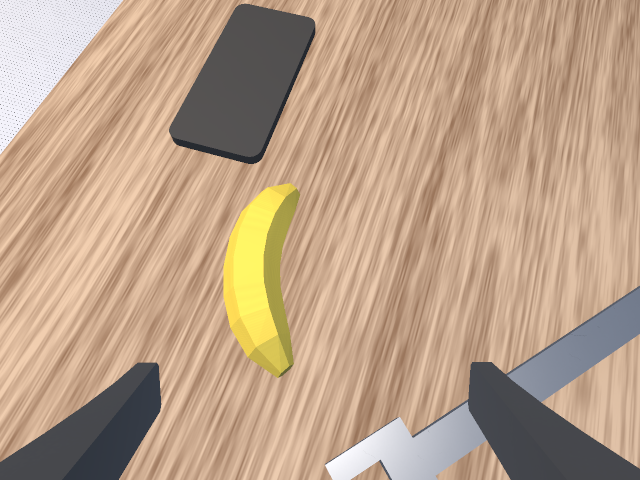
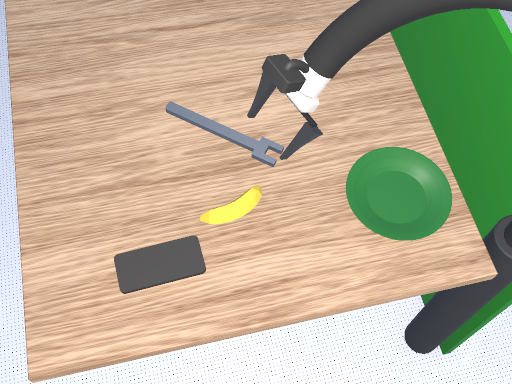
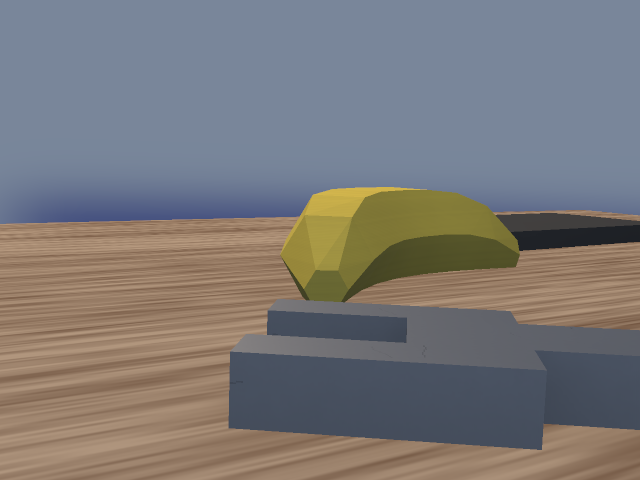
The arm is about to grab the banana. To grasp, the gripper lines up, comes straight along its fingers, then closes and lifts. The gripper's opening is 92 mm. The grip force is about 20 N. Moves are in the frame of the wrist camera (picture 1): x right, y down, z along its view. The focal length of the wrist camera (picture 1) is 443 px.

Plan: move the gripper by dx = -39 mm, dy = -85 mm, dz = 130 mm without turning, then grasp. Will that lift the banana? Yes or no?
No

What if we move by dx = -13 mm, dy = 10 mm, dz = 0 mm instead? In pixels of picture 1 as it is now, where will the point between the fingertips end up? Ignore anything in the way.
(272, 419)
